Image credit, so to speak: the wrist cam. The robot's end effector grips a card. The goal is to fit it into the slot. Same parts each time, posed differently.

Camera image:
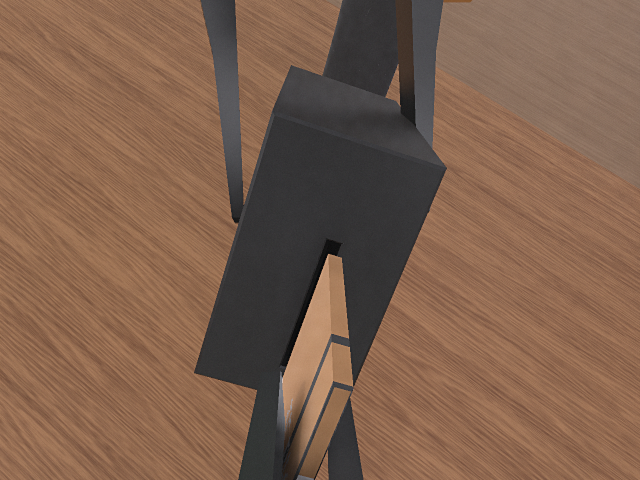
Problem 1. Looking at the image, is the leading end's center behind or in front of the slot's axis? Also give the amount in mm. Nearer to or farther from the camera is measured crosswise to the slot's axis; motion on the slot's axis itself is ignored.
0.0 mm
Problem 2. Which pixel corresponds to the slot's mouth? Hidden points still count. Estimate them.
[309, 308]

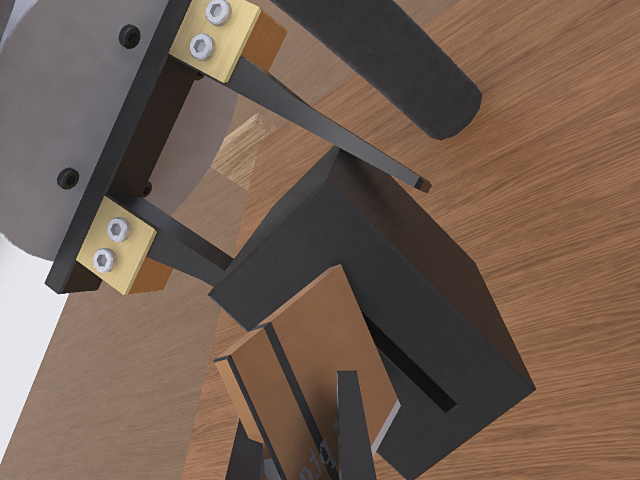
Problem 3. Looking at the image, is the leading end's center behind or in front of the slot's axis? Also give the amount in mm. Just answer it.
4.8 mm in front
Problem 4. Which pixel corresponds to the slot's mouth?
[399, 359]

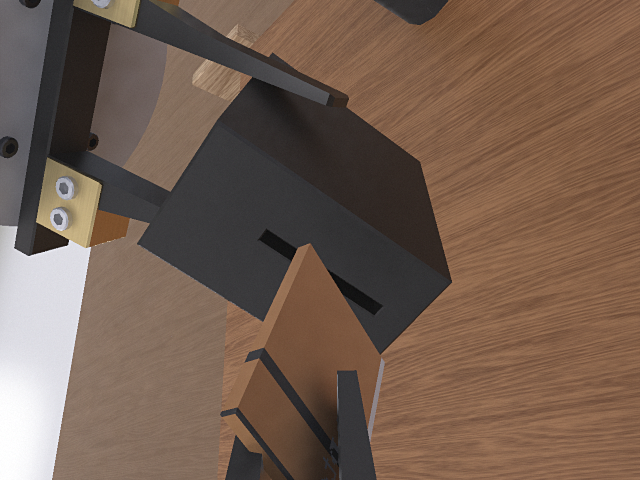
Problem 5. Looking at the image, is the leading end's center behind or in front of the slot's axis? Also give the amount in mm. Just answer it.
1.3 mm in front
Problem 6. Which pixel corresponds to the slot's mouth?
[322, 274]

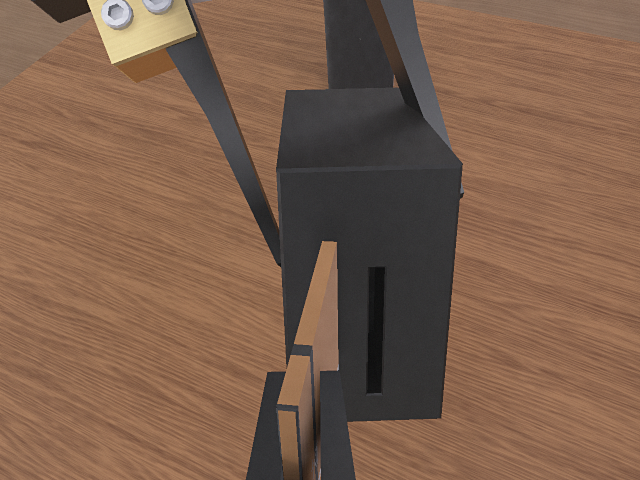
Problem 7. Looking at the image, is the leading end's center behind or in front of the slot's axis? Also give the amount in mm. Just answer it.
8.2 mm in front
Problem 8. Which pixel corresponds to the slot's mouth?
[375, 334]

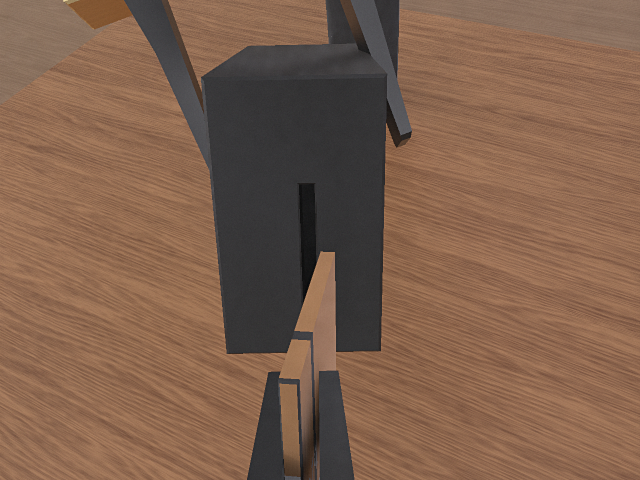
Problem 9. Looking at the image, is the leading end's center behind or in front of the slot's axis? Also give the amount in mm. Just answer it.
7.7 mm behind
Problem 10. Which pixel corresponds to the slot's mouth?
[308, 256]

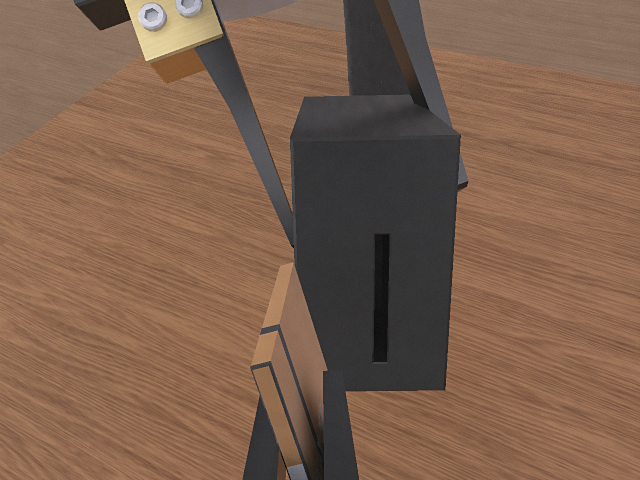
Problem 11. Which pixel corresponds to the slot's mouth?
[381, 301]

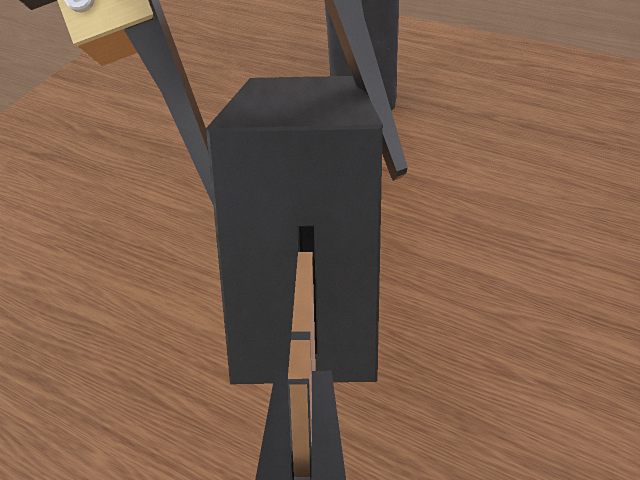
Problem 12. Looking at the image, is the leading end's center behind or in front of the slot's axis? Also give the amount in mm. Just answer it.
0.0 mm
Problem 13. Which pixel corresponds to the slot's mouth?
[308, 294]

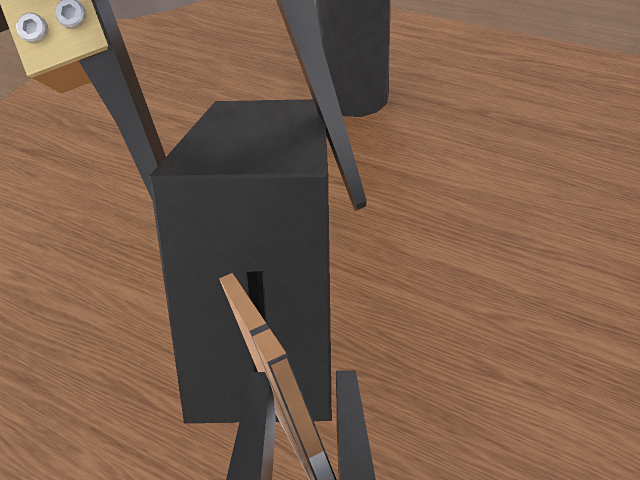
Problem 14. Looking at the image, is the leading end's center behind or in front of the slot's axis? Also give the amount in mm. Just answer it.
3.5 mm in front
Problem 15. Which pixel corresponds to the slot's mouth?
[259, 337]
